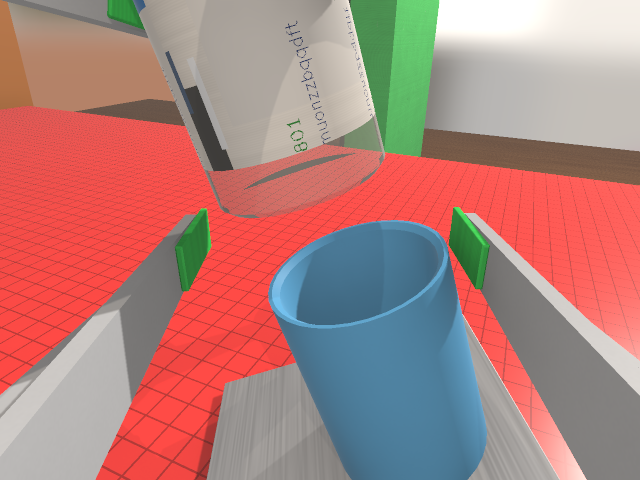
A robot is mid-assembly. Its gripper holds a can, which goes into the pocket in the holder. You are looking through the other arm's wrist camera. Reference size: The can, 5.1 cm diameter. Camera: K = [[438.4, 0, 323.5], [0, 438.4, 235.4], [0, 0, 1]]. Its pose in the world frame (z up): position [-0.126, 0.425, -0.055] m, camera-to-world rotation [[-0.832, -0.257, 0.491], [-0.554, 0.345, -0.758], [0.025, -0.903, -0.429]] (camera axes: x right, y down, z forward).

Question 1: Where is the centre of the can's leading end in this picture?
(303, 182)
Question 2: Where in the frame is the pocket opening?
(354, 265)
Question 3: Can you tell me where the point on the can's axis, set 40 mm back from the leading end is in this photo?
(257, 42)
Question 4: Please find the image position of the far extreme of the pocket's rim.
(341, 233)
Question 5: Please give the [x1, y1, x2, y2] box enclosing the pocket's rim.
[278, 224, 436, 320]
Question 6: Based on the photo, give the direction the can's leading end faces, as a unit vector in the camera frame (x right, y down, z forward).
[0.28, 0.87, 0.40]
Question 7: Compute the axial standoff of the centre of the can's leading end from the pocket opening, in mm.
30.4 mm
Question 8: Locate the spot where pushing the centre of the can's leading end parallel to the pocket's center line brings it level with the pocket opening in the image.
(332, 265)
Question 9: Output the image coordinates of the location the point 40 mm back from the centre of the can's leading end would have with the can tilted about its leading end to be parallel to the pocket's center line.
(253, 43)
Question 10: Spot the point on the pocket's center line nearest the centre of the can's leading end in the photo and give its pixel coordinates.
(325, 179)
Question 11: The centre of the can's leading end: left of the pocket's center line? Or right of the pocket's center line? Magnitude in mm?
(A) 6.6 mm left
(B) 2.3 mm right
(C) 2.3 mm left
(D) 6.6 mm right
A
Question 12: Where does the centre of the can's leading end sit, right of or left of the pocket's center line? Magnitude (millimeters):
Left, 6.6 mm
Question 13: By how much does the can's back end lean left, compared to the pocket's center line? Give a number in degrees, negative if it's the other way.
-1
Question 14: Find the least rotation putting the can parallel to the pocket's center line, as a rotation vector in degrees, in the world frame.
[-2, 0, 1]
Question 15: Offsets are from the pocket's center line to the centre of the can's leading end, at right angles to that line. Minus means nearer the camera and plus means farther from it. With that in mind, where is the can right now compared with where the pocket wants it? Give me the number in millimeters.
+4.8 mm
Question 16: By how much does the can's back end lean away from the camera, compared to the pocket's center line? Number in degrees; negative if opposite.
+2
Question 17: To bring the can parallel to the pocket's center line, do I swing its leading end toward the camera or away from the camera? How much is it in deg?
Away, 2°
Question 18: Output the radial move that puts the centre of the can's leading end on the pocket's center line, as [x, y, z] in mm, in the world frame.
[-7.8, -0.5, 2.3]
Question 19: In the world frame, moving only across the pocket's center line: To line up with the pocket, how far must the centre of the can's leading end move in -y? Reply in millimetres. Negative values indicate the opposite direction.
+0.5
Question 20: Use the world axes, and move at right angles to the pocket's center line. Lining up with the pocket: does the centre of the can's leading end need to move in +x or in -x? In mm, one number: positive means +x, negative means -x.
-7.8
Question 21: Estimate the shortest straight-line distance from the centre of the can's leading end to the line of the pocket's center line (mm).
8.2 mm
